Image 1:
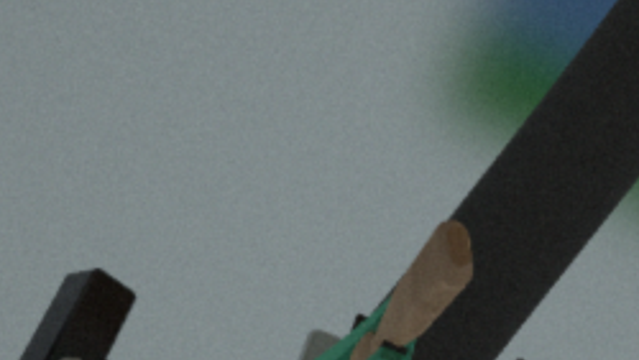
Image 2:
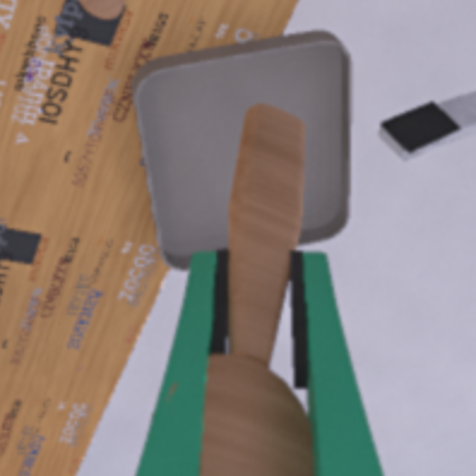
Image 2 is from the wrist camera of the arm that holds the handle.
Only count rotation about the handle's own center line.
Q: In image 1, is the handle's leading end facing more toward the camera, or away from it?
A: toward
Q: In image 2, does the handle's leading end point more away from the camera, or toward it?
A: away
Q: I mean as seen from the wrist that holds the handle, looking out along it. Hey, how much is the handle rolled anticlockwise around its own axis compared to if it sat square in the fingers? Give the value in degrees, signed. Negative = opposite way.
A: -23.9
